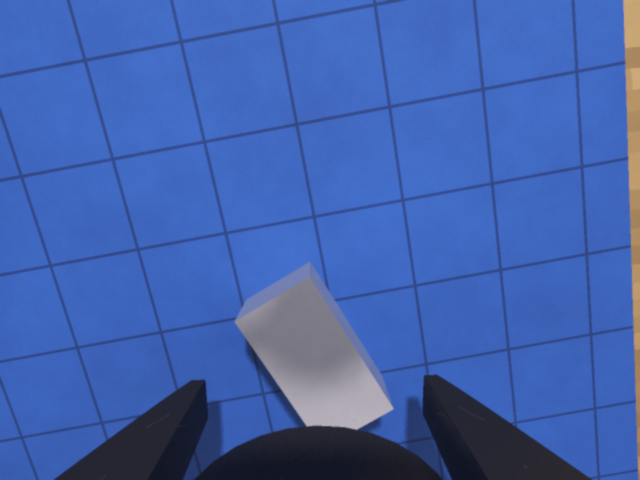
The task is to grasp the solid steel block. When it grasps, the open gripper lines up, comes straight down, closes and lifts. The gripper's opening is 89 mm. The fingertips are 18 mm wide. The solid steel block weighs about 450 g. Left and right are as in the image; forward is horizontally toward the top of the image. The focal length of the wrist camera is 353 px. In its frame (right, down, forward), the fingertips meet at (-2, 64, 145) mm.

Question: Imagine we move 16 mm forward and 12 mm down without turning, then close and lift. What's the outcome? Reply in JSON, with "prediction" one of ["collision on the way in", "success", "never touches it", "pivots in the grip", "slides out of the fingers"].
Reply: {"prediction": "success"}

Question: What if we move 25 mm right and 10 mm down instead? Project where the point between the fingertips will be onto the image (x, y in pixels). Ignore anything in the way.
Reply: (372, 382)

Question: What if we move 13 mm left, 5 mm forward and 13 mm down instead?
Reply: (285, 367)
